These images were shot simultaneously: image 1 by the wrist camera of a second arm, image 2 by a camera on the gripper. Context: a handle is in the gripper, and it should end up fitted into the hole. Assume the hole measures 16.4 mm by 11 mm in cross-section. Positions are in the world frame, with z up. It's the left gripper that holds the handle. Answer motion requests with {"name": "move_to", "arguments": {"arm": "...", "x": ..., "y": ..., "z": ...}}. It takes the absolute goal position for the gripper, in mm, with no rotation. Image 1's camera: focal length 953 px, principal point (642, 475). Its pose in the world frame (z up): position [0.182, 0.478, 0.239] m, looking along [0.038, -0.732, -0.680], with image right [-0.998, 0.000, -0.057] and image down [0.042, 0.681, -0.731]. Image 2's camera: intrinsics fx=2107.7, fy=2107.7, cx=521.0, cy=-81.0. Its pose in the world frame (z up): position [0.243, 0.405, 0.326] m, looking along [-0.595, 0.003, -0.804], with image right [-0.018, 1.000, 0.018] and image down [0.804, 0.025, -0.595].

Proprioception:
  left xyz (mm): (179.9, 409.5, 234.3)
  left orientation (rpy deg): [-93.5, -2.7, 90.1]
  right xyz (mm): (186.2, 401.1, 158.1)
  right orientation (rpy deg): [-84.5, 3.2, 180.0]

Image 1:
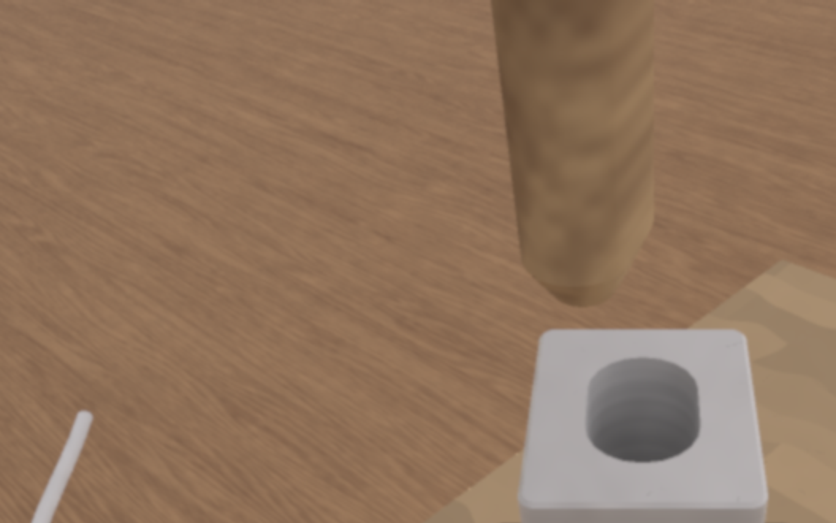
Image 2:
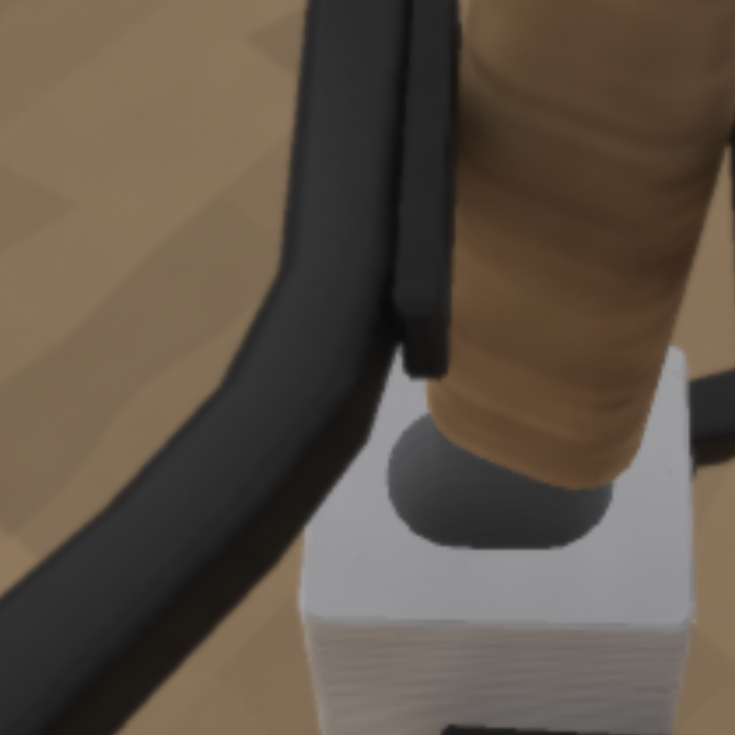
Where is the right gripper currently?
(186.2, 401.1, 158.1)
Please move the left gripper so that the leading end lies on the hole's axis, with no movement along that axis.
{"name": "move_to", "arguments": {"arm": "left", "x": 175.5, "y": 407.6, "z": 234.0}}
